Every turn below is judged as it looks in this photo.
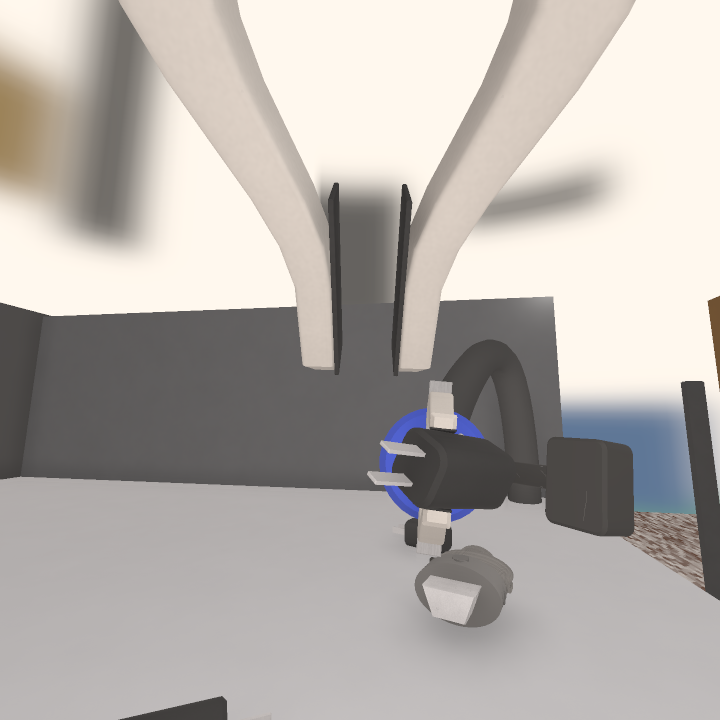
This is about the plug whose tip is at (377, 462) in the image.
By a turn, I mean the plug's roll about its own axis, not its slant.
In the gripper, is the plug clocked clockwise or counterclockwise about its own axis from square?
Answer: clockwise

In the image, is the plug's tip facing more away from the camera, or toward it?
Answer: toward
